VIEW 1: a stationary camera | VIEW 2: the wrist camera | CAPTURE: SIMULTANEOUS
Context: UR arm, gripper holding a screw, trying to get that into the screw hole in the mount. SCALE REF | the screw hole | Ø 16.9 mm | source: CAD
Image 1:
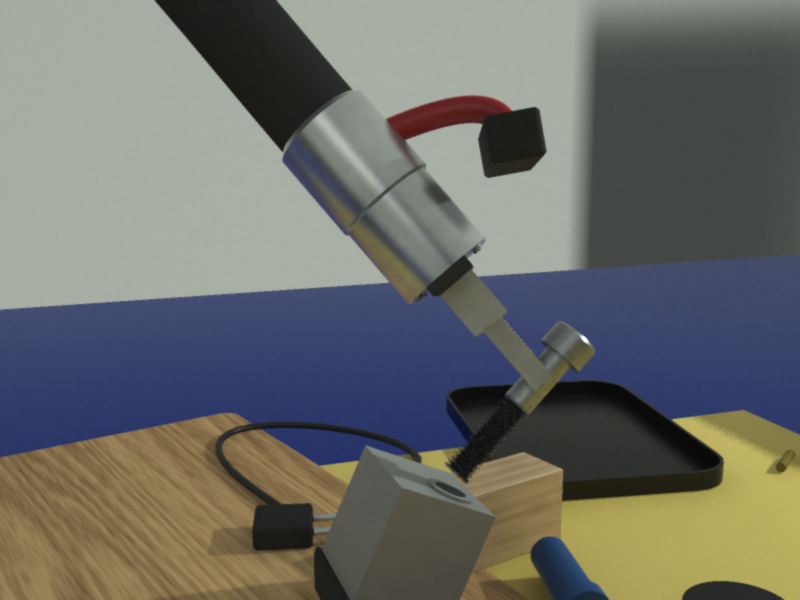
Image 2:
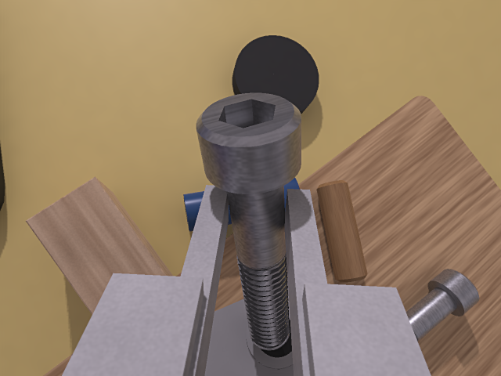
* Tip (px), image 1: [455, 473]
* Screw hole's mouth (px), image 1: [450, 489]
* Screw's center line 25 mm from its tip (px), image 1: [488, 436]
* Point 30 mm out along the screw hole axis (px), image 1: [474, 435]
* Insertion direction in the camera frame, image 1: [-0.39, 0.92, 0.06]
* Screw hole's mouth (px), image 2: [276, 335]
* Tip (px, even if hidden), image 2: [269, 331]
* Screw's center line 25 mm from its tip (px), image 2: [265, 292]
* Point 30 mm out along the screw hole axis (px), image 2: [282, 316]
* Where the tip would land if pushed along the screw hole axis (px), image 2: [268, 336]
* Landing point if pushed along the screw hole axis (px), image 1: [449, 487]

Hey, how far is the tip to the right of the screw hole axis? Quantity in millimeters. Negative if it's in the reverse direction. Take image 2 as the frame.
-3

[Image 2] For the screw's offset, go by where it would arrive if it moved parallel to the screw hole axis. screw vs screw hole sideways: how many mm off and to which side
3 mm, left

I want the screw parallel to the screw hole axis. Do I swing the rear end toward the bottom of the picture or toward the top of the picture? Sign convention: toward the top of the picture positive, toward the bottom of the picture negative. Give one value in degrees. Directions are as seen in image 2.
-18.7

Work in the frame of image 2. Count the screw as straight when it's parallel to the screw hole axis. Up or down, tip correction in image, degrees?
Up 18.7°

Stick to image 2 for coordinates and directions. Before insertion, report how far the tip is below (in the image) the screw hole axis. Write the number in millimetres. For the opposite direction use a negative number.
0

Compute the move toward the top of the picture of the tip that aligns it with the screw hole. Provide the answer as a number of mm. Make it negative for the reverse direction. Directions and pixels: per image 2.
0

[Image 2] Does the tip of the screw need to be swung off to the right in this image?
No.

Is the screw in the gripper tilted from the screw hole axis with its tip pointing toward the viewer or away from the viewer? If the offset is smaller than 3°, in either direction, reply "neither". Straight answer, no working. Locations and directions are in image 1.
Toward

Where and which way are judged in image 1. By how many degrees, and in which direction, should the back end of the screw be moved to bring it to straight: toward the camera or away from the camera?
7.6°, toward the camera
